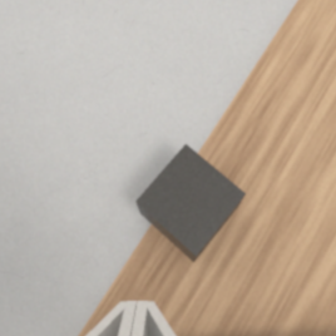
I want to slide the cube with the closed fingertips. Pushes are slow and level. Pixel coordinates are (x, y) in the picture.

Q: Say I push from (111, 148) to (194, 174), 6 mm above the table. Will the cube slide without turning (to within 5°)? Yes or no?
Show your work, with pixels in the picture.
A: In the picture, it goes mostly right.
The center of mass is at (189, 204).
The push's line passes above the center of mass.
Pushing right, above the center of mass, turns it clockwise.
Answer: No
